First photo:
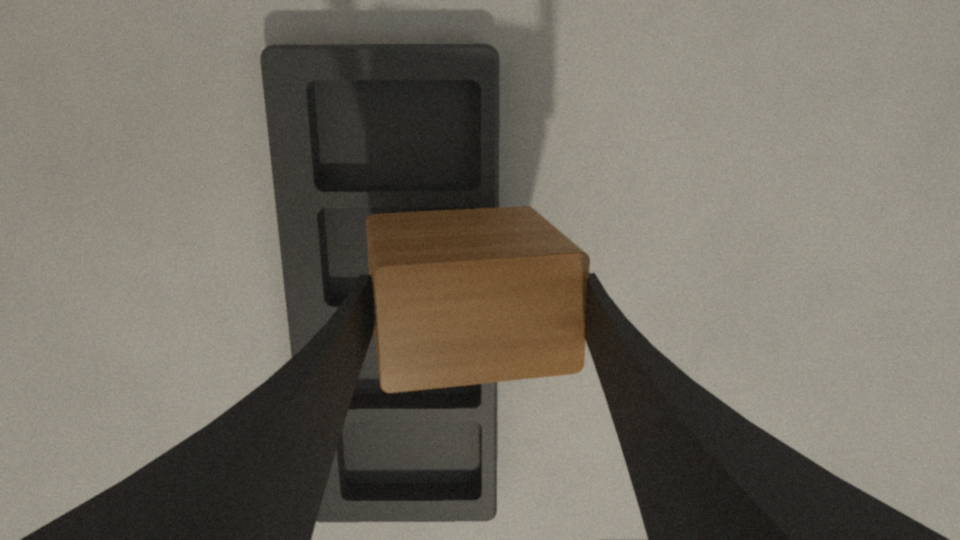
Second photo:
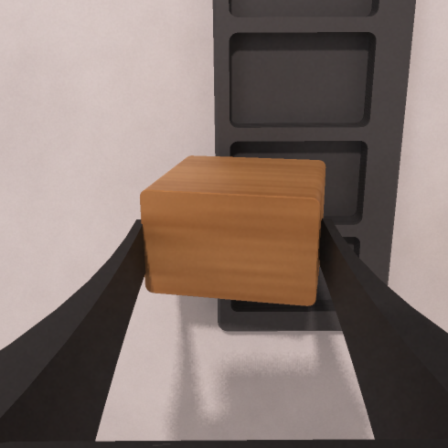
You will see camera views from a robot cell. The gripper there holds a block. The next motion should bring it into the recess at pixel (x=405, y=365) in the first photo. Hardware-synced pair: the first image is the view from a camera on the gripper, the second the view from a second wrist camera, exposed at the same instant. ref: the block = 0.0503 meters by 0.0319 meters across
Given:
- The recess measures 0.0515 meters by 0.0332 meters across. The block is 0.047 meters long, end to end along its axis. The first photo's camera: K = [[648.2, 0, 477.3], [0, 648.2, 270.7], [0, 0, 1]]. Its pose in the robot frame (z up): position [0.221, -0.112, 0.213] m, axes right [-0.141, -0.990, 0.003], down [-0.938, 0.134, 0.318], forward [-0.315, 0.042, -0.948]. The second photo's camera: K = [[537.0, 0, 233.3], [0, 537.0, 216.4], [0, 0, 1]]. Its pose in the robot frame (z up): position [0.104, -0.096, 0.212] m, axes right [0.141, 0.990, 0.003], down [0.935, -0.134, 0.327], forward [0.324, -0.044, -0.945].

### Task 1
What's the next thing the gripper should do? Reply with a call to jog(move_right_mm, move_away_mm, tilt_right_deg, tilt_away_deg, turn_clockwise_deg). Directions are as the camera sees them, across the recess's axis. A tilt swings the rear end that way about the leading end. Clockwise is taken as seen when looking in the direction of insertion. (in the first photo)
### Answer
jog(-8.9, 43.6, -11, 2, 0)

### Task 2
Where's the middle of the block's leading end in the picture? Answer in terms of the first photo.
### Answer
(453, 261)

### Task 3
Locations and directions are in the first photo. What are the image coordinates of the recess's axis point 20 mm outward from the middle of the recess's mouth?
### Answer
(398, 395)

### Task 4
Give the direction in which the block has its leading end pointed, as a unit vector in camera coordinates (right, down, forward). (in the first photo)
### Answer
[-0.20, -0.32, 0.93]

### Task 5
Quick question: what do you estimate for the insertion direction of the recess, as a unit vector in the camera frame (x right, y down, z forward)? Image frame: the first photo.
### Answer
[0.00, -0.32, 0.95]

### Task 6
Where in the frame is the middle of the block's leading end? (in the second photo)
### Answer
(253, 201)

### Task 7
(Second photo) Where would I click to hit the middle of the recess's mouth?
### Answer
(301, 81)

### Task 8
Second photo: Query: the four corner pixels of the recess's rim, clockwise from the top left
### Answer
(228, 32), (376, 31), (369, 127), (229, 127)

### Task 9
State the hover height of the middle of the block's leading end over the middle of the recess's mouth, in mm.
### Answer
12

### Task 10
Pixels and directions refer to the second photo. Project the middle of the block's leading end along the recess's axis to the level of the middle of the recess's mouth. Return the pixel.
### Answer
(252, 191)

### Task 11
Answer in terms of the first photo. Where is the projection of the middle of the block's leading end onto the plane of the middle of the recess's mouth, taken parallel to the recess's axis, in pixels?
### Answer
(454, 249)

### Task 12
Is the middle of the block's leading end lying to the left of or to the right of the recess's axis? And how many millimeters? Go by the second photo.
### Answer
17 mm left
